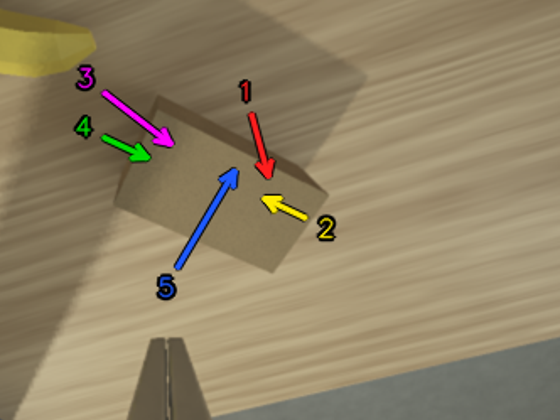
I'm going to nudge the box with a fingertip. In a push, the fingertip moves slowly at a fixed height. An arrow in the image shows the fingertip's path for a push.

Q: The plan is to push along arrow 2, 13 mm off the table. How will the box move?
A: It slides along with almost no turn.
